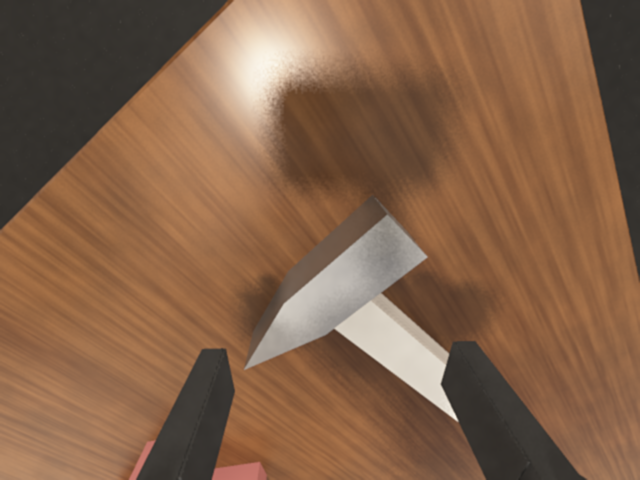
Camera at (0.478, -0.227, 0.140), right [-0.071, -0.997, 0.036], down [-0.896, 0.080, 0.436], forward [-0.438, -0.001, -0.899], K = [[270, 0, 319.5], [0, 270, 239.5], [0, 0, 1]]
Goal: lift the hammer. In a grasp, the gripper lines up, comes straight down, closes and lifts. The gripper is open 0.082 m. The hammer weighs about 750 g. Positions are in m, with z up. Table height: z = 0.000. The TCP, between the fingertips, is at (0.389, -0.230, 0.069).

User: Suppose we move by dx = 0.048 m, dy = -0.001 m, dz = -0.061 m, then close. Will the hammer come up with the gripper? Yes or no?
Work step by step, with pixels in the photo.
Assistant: Open fingertips: (244, 198) and (406, 196)
Their height above the table: 0.008 m
Way in: clear.
The fingers overlap it by 0.023 m from their tips.
They meet a corner or a slope.
That's too steep for friction to hold.
Answer: No
